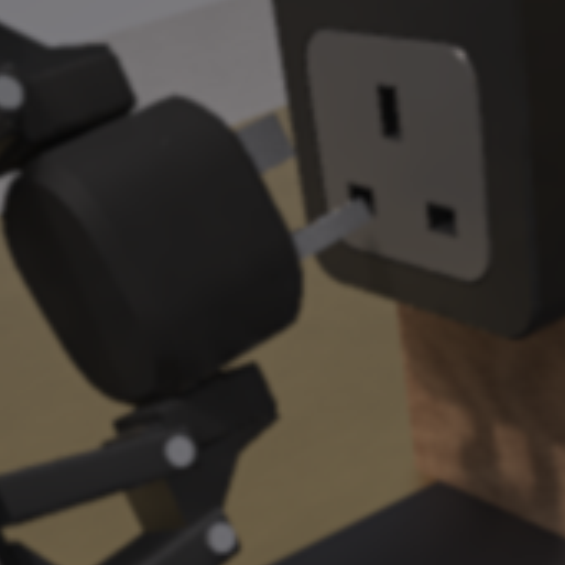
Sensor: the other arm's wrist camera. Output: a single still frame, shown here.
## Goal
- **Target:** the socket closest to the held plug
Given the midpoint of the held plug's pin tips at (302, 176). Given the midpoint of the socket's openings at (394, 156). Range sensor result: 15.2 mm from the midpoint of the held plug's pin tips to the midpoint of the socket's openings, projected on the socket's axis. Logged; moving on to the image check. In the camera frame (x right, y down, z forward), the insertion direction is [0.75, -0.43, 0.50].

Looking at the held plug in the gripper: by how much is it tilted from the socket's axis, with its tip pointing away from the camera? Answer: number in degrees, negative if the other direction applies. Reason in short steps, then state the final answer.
If it were straight, the held plug would be seen about 57° from end-on
It's seen about 59° from end-on
Its rear end leans 59 - 57 = 2° away from the camera, so its tip points towards the camera
Final answer: -2
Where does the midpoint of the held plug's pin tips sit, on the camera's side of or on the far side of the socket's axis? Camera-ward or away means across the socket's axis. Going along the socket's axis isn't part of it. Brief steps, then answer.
Tip at (302, 176), socket at (394, 156)
Gap along the axis ≈ 15.2 mm
Pushed straight in, it lands at (369, 152)
Its miss has a component of 23.0 px away from the camera
Scale that way ≈ 3.37 px/mm
Offset = 23.0 / 3.37 = 6.8 mm
Final answer: far side
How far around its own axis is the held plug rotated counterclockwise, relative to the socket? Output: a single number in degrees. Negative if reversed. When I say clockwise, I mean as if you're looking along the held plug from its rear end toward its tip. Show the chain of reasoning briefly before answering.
Across its tip, its midline runs from (270, 114) to (333, 236)
Matched to the socket, that would run from (285, 111) to (318, 237)
So it's rolled about 24° counterclockwise
Final answer: 24
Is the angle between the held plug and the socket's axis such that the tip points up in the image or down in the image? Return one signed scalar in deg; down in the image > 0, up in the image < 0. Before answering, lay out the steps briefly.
Tip at (302, 176)
30 mm back along its center line: (164, 250)
If it were straight, that would be at (157, 227)
The difference has a component of 24.0 px down in the image
At about 6.38 px/mm, that's 24.0 / 6.38 = 3.8 mm
Its rear end leans asin(3.8 / 30) = 7° that way, so its tip points up in the image
Final answer: -7
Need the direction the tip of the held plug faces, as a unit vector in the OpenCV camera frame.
[0.72, -0.54, 0.44]
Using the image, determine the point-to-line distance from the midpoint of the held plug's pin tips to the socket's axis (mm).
7.1
